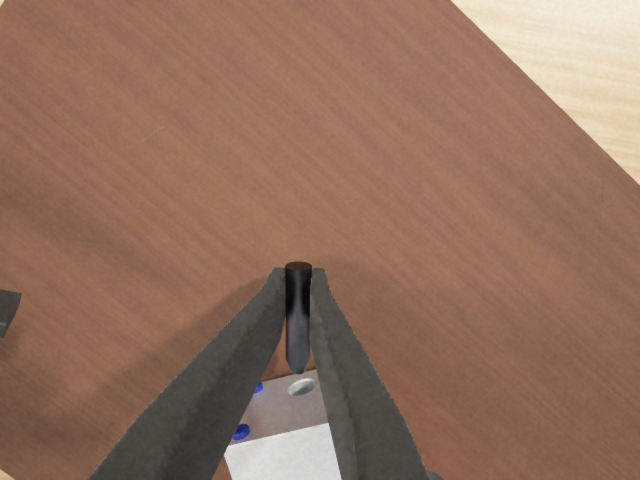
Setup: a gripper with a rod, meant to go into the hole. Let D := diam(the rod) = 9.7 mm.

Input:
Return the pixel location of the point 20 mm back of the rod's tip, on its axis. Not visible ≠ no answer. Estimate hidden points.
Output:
(298, 324)
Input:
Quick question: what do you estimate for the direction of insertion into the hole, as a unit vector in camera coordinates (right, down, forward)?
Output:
[0.26, 0.95, 0.16]
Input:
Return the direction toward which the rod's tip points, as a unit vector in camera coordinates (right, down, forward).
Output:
[-0.02, 0.96, 0.27]
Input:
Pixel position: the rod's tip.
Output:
(297, 370)
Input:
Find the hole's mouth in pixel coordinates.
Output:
(302, 386)
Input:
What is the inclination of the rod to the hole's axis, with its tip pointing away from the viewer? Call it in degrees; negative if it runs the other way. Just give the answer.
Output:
9
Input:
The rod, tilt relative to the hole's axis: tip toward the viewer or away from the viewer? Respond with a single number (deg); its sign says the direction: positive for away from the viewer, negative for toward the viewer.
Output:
9
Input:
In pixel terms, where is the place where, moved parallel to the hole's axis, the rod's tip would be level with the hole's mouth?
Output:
(302, 385)
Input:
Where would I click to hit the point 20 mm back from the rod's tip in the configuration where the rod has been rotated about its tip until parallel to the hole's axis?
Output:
(284, 323)
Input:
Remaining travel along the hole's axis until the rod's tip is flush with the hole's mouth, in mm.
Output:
6 mm
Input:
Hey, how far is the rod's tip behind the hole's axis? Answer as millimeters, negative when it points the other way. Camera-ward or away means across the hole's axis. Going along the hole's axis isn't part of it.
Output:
1
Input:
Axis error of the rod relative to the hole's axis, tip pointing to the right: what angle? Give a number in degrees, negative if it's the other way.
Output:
-15
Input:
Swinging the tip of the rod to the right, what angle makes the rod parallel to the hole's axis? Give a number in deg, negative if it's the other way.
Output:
15
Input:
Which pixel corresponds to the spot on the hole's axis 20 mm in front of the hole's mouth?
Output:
(288, 340)
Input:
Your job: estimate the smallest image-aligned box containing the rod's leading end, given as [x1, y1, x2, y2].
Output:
[291, 366, 304, 374]
